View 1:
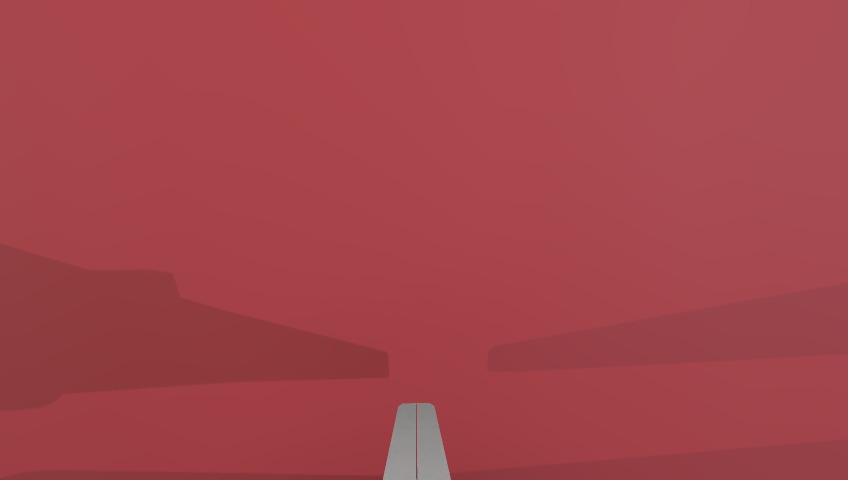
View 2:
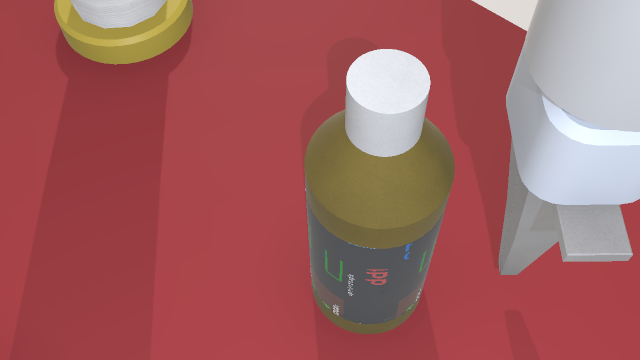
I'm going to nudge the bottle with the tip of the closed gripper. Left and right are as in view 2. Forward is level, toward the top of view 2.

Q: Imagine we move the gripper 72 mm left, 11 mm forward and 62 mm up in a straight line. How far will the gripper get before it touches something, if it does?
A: About 40 mm
